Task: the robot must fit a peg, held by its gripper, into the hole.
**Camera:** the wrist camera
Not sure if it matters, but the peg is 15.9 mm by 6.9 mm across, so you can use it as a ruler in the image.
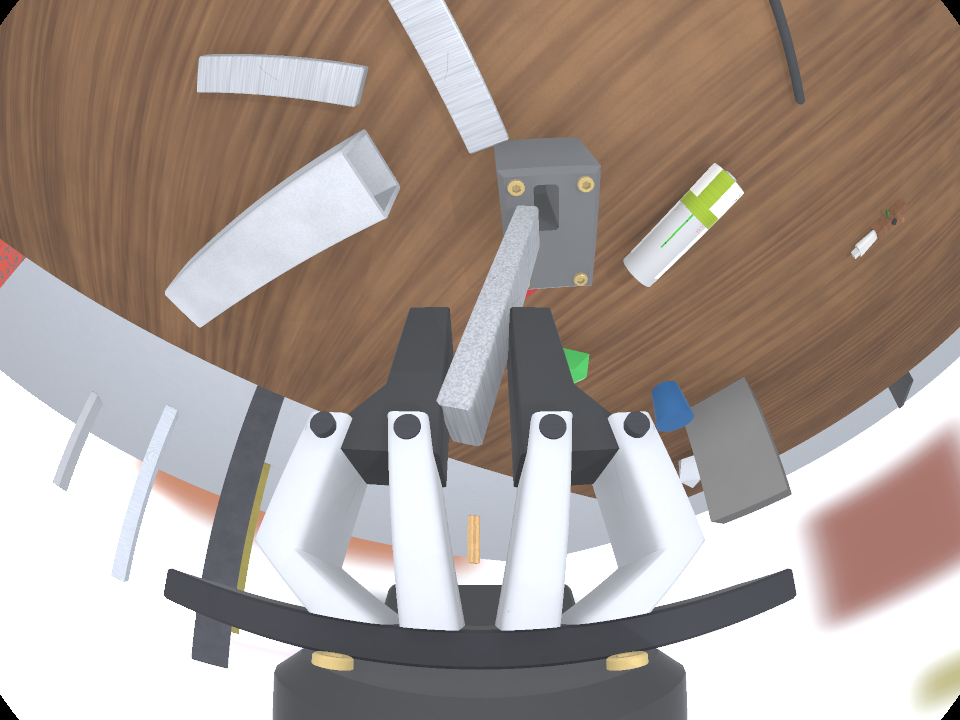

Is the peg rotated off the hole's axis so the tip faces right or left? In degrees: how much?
right, 16°

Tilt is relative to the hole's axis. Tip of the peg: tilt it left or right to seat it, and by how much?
Left by 16°

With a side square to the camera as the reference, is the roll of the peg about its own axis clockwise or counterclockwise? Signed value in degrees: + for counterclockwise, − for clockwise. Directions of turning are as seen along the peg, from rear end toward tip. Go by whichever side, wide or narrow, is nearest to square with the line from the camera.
18

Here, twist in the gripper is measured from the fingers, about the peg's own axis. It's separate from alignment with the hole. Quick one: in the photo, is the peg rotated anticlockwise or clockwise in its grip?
It's rotated anticlockwise in its grip.

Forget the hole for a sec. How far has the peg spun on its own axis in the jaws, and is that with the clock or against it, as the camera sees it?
7 degrees against the clock

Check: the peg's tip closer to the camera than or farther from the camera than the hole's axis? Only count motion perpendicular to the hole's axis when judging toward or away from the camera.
farther

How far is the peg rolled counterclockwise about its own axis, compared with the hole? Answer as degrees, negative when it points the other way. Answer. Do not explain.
0

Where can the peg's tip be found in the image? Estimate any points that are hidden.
(528, 226)

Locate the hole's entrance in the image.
(546, 208)

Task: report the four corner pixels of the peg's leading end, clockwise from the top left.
(518, 206), (536, 207), (537, 245), (521, 244)

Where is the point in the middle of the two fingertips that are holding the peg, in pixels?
(479, 333)

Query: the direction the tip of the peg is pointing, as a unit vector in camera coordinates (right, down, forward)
[0.27, -0.77, 0.58]

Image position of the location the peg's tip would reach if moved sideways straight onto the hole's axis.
(548, 213)

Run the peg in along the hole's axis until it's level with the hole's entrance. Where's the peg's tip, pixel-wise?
(527, 220)

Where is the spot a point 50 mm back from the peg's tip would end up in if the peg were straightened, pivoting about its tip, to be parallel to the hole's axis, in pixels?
(551, 340)
